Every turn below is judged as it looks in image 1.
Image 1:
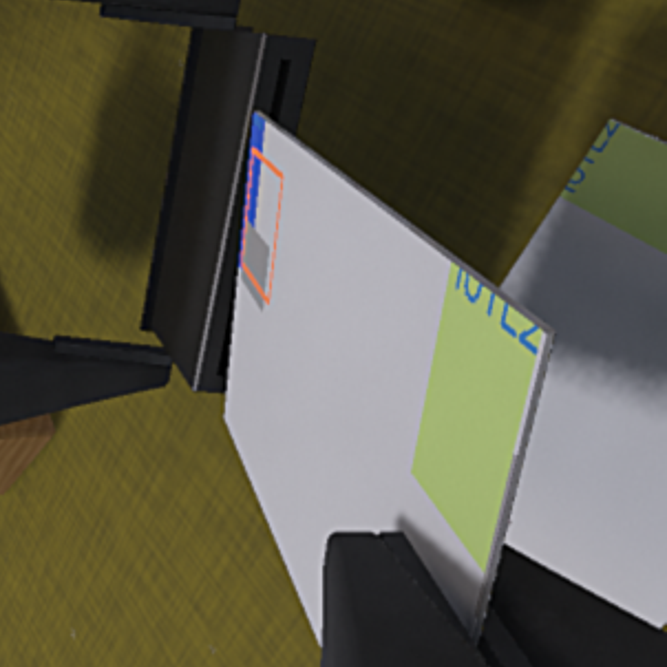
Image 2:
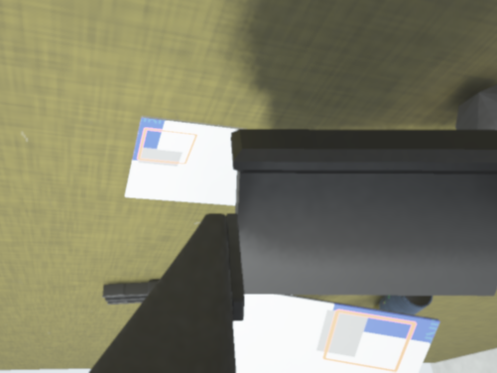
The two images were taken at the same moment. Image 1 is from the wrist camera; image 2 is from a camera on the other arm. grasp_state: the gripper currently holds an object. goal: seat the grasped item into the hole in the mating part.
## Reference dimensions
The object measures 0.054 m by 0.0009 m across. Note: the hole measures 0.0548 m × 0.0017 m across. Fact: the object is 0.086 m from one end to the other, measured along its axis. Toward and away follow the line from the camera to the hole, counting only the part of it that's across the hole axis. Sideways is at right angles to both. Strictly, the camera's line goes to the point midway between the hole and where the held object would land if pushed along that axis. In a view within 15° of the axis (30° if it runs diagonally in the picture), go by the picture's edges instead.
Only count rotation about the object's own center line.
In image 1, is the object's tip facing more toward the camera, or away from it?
away
